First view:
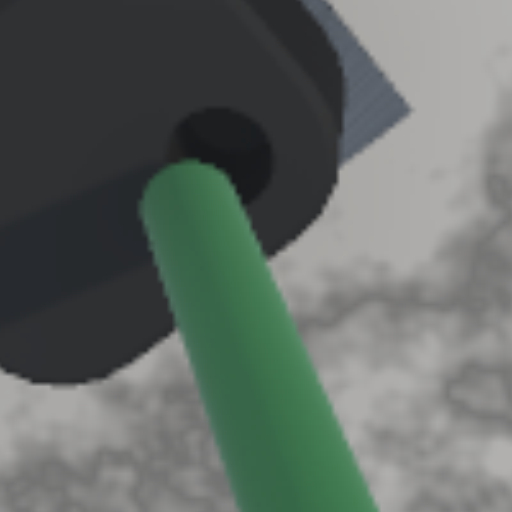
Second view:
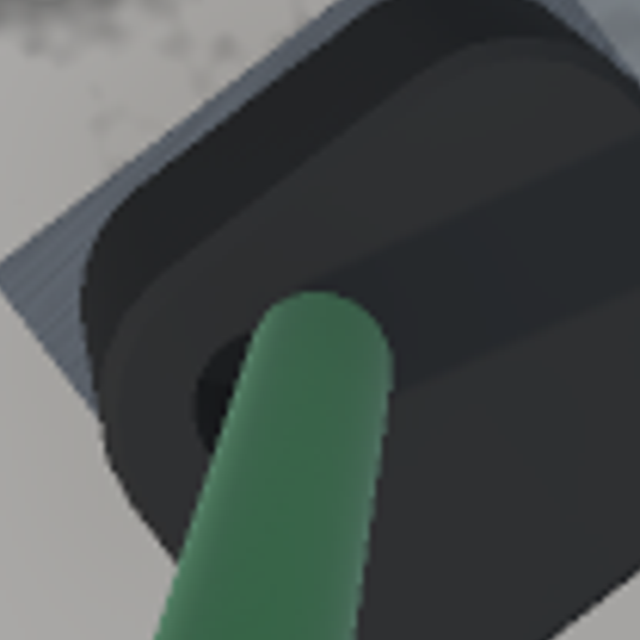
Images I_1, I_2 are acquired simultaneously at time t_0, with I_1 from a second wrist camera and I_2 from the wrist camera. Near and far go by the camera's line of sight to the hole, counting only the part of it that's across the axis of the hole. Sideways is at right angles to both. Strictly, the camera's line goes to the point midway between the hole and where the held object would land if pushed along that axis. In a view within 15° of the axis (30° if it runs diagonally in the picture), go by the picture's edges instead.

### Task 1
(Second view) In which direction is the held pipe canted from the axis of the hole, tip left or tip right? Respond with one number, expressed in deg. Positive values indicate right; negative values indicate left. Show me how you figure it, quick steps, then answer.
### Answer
Tip at (320,363)
30 mm back along its center line: (282,527)
If it were straight, that would be at (404,548)
The difference has a component of 105.2 px left
At about 17.21 px/mm, that's 105.2 / 17.21 = 6.1 mm
Its rear end leans asin(6.1 / 30) = 12° that way, so its tip points right
Final answer: +12
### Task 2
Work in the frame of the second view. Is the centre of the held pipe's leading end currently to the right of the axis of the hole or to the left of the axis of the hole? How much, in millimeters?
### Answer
4.4 mm right
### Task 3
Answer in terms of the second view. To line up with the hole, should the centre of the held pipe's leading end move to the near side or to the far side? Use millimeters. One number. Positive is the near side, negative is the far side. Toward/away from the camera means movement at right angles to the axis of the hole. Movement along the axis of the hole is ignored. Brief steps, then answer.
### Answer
The second view: tip at (320,363), hole at (271,407)
The first view: tip at (189,207), hole at (219,159)
Let g be the gap along the axis, d the offset away from the second view's camera, and s the offset to the right in the second view
s ≈ 4.4 mm
In the second view it looks -1.5 mm out along the axis: 0.37 g + 0.93 d - 0.03 s = -1.5
In the first view it looks 5.5 mm out along the axis: 0.33 g - 0.72 d + 0.61 s = 5.5
Solving: g = 2.9 mm, d = -2.6 mm
Final answer: -2.6
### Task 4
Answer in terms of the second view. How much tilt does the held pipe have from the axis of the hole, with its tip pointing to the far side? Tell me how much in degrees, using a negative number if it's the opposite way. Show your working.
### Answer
Tip at (320,363)
30 mm back along its center line: (282,527)
If it were straight, that would be at (404,548)
The difference has a component of 60.4 px to the near side
At about 17.32 px/mm, that's 60.4 / 17.32 = 3.5 mm
Its rear end leans asin(3.5 / 30) = 7° that way, so its tip points to the far side
Final answer: +7
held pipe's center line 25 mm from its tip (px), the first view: (227,305)
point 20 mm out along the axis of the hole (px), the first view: (201,228)
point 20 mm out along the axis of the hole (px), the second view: (316,525)
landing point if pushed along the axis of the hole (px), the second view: (314,349)
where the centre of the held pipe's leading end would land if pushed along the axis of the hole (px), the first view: (192,198)
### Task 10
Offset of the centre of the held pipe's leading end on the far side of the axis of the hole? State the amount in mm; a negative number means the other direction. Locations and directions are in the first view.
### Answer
+4.9
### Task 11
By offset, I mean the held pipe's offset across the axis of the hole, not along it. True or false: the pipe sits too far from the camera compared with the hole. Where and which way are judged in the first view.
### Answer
True
